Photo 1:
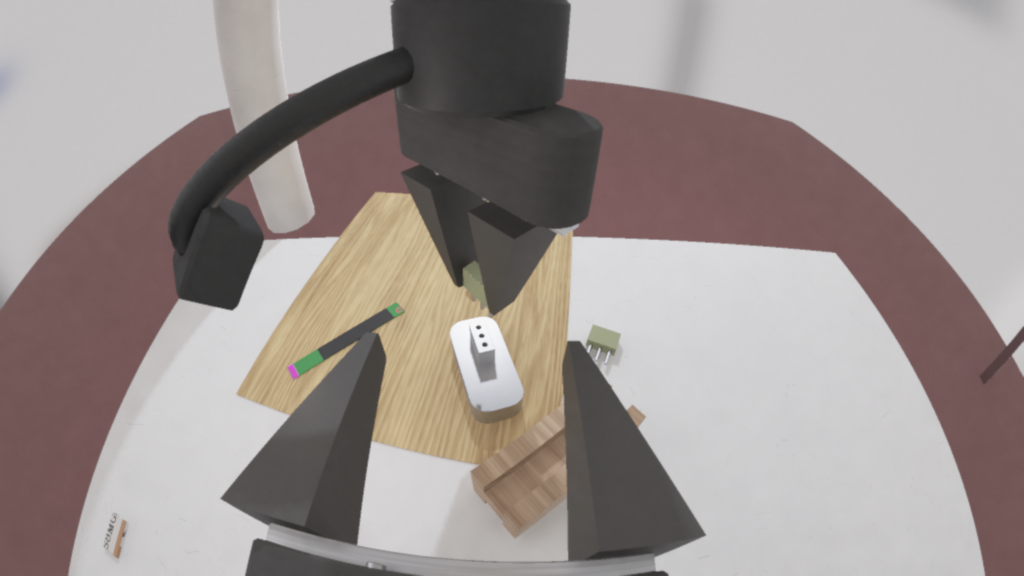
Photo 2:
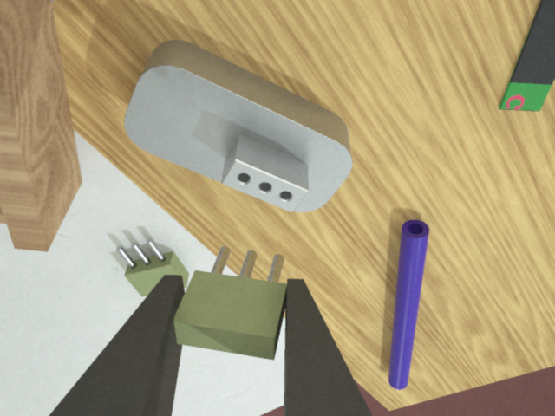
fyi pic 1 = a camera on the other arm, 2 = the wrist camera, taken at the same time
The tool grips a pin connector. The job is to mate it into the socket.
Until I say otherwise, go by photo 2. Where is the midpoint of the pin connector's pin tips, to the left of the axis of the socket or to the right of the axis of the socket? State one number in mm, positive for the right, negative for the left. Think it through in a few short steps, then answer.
Tip at [251, 254], socket at [264, 187]
Gap along the axis ≈ 31.4 mm
Pushed straight in, it lands at [257, 185]
Its miss has a component of 7.3 px to the left
Scale that way ≈ 2.95 px/mm
Offset = 7.3 / 2.95 = 2.5 mm
Final answer: -2.5
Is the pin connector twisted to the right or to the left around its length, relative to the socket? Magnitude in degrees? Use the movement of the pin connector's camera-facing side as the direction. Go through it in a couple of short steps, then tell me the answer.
Across its tip, its midline runs from [220, 249] to [283, 258]
Matched to the socket, that would run from [223, 239] to [279, 268]
So it's rolled about 27° to the left
Final answer: Left, 27°
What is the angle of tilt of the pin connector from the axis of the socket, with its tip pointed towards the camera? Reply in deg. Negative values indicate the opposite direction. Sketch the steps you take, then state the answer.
Tip at [251, 254]
30 mm back along its center line: [225, 335]
If it were straight, that would be at [244, 343]
The difference has a component of 5.1 px nearer to the camera
At about 2.29 px/mm, that's 5.1 / 2.29 = 2.2 mm
Its rear end leans asin(2.2 / 30) = 4° that way, so its tip points further from the camera
Final answer: -4
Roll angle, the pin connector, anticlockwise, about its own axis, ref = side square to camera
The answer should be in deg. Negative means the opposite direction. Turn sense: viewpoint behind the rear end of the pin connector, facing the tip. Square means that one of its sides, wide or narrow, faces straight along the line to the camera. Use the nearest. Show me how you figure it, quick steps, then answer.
Across its tip, its midline runs from [220, 249] to [283, 258]
Square to the camera, that would run from [221, 244] to [282, 263]
So it's rolled about 13° anticlockwise
Final answer: 13
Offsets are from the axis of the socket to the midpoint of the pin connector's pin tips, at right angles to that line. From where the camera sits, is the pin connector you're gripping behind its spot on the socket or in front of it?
In front
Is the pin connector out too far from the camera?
No
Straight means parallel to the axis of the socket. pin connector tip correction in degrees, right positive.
-9
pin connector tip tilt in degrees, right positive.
9
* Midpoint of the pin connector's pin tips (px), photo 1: [482, 307]
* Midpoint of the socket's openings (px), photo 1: [481, 335]
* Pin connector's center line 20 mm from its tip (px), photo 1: [483, 289]
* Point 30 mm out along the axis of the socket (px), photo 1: [480, 306]
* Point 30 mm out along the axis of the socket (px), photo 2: [260, 252]
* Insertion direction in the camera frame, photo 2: [0.03, -0.67, 0.74]
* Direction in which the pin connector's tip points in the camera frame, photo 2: [0.17, -0.59, 0.79]
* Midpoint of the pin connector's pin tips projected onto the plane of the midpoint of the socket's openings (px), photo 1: [483, 338]
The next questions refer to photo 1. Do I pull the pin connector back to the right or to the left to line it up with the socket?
left
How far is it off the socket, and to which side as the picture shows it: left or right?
1.0 mm to the right
